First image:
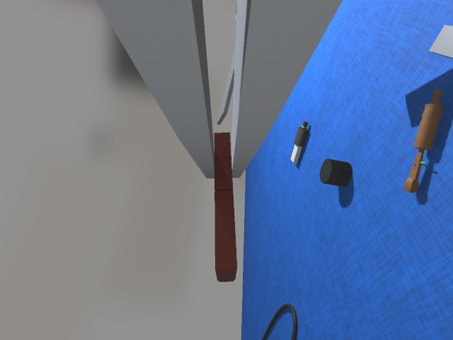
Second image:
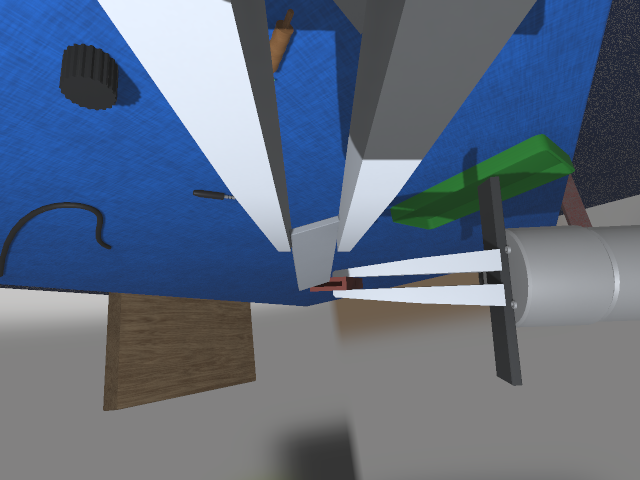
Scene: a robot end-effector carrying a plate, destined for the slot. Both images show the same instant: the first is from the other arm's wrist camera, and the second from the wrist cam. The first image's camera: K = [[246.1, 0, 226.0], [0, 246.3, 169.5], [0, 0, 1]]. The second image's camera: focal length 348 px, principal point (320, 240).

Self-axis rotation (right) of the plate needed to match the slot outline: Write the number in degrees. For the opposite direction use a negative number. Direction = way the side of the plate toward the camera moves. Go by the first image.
-18
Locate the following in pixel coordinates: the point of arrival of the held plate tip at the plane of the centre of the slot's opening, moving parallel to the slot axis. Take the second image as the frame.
(324, 284)
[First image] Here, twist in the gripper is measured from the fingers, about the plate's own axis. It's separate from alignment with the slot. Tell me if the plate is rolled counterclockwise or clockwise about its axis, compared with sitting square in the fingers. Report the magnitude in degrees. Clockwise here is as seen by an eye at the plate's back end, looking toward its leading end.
counterclockwise, 18°
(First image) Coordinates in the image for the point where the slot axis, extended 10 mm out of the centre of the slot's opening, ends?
(222, 133)
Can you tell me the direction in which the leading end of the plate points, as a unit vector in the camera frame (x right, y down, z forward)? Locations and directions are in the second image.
[-0.02, 0.36, 0.93]
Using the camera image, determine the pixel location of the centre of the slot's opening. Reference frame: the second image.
(327, 284)
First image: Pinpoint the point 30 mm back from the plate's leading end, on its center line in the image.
(231, 79)
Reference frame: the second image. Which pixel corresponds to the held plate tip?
(313, 284)
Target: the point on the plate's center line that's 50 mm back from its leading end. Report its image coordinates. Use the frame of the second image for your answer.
(314, 255)
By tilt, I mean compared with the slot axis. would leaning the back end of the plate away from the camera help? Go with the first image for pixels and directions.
yes
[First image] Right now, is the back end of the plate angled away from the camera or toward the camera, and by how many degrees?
Toward the camera, 17 degrees
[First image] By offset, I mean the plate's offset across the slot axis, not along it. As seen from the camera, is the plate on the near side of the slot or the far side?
far
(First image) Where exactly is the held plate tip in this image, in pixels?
(221, 119)
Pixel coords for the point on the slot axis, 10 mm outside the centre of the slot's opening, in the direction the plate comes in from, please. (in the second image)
(323, 284)
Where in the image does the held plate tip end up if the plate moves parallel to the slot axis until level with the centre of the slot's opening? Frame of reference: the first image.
(222, 149)
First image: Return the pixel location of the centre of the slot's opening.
(222, 146)
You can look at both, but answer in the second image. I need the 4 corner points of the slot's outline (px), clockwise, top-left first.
(313, 282), (341, 281), (342, 286), (313, 287)
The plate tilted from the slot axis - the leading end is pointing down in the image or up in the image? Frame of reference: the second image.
down
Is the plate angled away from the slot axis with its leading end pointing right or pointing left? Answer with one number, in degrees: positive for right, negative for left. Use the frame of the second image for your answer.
-16
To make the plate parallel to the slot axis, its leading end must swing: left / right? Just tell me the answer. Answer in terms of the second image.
right
